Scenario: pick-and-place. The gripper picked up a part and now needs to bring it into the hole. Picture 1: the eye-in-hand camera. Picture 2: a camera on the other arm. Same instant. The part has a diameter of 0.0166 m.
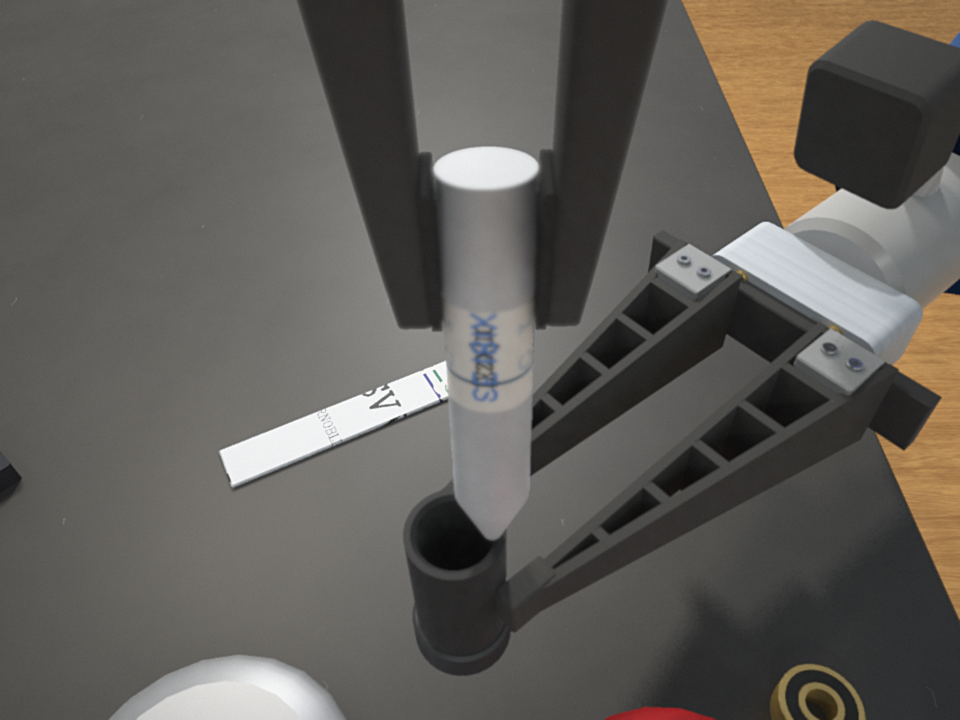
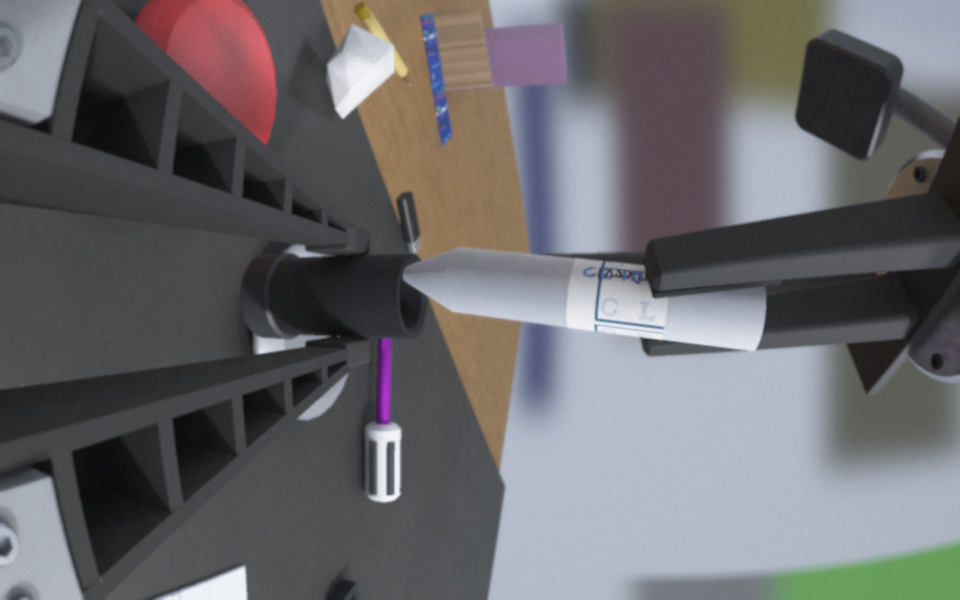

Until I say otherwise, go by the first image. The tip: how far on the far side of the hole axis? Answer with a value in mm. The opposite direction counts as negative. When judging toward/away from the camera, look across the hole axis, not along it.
-1.0
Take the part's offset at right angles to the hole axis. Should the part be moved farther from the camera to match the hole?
Yes
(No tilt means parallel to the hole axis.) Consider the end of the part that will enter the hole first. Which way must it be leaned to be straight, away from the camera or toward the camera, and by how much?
Away from the camera, 9°
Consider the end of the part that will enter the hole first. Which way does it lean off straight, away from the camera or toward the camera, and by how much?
Toward the camera, 9°
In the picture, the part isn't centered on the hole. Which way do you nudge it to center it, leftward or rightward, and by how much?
Leftward, 8.8 mm
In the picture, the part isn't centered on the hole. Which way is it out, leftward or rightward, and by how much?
Rightward, 8.8 mm
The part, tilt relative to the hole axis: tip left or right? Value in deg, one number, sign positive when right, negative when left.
0
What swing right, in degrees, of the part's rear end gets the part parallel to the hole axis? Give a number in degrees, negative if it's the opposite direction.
0
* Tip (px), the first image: (492, 532)
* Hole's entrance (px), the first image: (454, 532)
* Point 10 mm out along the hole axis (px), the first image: (452, 508)
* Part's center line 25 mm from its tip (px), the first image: (491, 456)
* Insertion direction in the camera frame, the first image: [0.02, 0.69, 0.72]
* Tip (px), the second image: (406, 273)
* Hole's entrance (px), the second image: (413, 296)
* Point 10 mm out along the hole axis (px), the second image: (447, 296)
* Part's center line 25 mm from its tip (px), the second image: (495, 283)
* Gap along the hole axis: 0.5 mm
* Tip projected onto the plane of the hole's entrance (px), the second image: (405, 273)
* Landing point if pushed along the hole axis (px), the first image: (492, 533)
